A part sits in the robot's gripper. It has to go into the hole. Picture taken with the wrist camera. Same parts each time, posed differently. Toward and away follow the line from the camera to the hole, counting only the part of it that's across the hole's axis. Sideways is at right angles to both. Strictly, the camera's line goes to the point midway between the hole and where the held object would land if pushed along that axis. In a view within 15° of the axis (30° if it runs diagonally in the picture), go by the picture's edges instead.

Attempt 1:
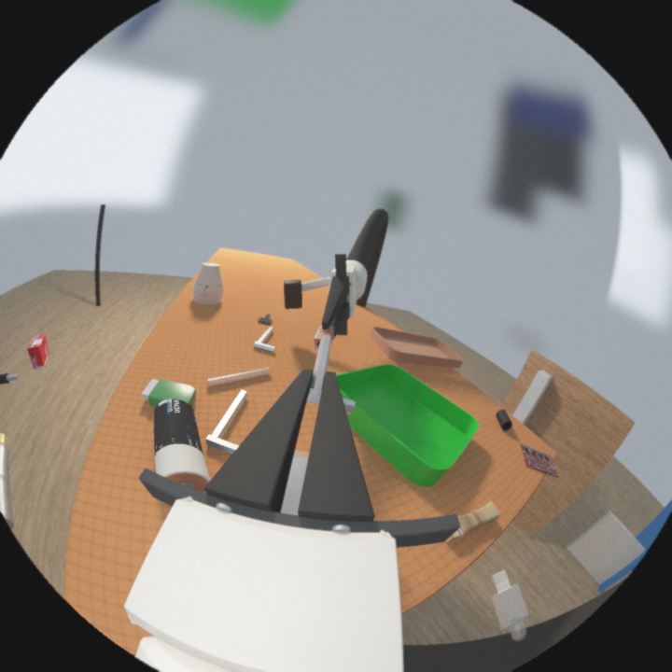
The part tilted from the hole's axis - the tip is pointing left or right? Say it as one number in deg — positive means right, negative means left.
-5.9
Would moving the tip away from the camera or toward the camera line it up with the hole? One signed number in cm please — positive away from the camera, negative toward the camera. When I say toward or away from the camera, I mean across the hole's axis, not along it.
+0.84
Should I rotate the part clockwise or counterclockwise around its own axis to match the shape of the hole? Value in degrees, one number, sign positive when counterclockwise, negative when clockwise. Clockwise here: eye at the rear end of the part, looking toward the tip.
+21.6
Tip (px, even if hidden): (326, 339)
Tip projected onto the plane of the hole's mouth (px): (326, 337)
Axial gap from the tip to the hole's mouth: 0.25 cm

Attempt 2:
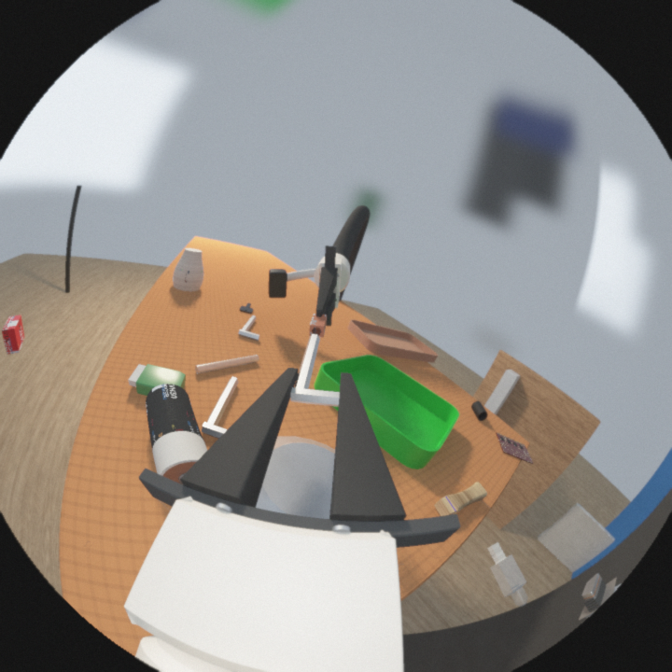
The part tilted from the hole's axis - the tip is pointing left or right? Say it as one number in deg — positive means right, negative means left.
0.0
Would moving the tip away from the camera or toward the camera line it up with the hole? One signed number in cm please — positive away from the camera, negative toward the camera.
0.00
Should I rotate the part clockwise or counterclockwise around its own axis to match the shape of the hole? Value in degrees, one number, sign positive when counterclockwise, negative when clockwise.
0.0
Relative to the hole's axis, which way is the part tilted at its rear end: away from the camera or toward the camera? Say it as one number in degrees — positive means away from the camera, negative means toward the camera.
0.0
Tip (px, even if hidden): (314, 338)
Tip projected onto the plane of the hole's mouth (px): (316, 331)
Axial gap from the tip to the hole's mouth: 1.15 cm
